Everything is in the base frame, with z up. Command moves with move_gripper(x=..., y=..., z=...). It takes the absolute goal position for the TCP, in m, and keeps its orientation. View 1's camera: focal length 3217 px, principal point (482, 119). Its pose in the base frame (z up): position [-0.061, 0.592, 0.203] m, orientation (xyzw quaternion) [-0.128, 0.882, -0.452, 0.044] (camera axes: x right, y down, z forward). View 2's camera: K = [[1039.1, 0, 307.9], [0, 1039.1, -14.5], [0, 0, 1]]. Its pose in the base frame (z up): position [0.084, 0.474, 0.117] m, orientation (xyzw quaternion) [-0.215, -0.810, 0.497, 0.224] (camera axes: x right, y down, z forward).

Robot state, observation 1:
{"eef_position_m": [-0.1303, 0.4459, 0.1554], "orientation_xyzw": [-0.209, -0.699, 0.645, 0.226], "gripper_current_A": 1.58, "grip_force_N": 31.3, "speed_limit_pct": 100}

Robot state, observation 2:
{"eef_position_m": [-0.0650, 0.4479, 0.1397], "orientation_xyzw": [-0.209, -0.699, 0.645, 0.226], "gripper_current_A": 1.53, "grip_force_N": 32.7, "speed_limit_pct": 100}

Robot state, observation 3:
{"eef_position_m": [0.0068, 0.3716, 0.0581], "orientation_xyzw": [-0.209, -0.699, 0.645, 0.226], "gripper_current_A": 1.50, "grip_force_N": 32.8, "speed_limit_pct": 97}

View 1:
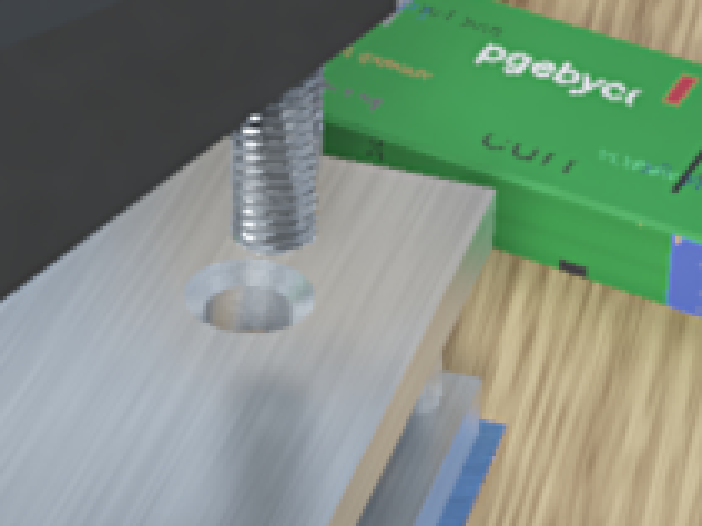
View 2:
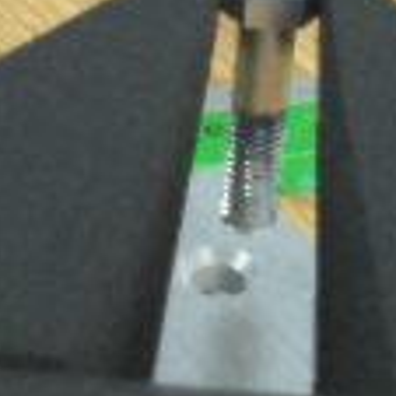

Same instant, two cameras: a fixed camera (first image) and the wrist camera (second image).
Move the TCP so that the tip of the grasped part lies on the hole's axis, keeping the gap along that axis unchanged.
move_gripper(x=0.0096, y=0.3694, z=0.0579)
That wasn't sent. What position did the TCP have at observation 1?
[-0.1303, 0.4459, 0.1554]
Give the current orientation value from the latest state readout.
[-0.209, -0.699, 0.645, 0.226]
